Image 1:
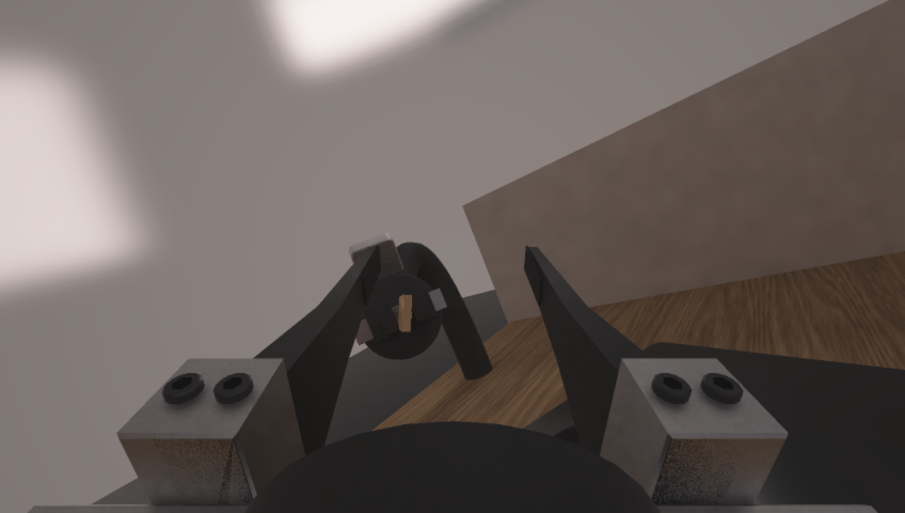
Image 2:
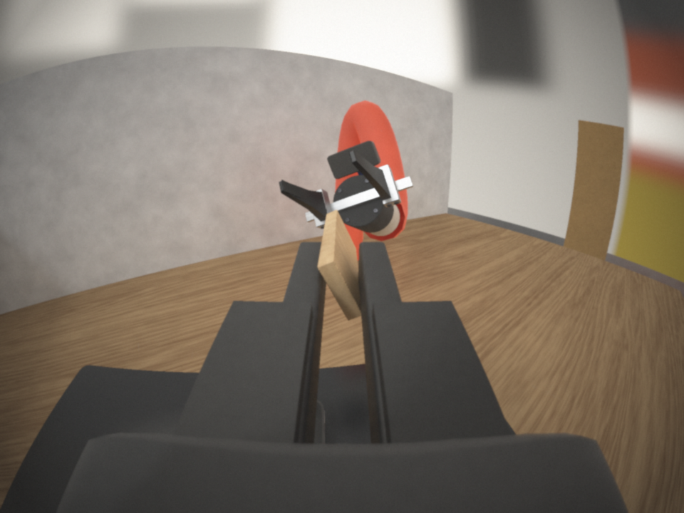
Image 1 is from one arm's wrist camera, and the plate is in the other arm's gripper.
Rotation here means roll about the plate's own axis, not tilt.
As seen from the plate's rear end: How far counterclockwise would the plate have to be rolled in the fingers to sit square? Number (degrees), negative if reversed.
-25
